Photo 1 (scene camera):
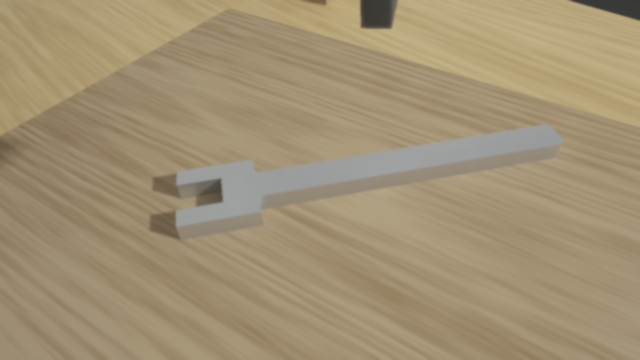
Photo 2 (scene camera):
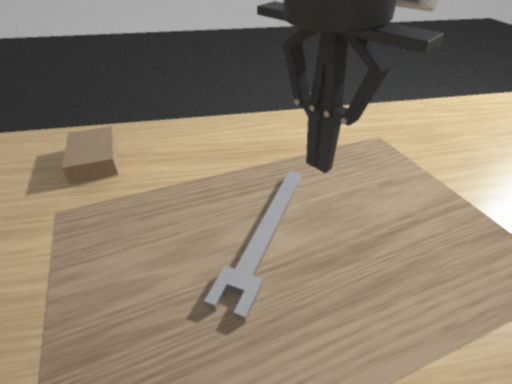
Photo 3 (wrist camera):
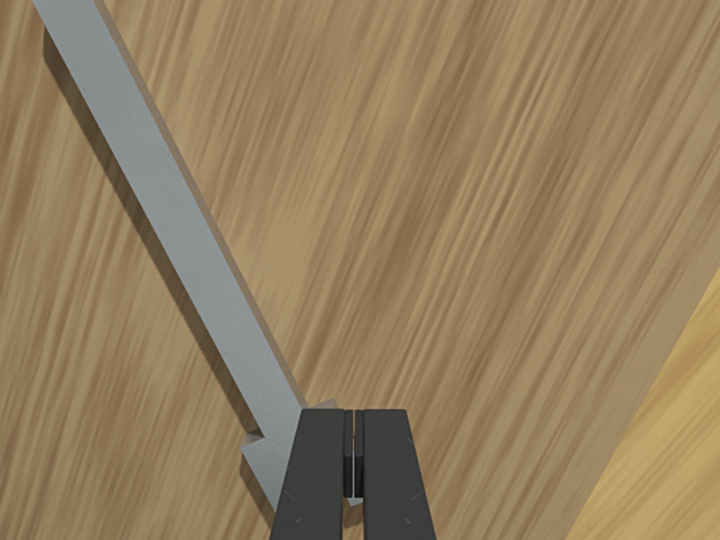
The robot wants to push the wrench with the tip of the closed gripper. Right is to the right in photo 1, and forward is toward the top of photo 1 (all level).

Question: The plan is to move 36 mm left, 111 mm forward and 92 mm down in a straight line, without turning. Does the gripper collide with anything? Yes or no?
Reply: No
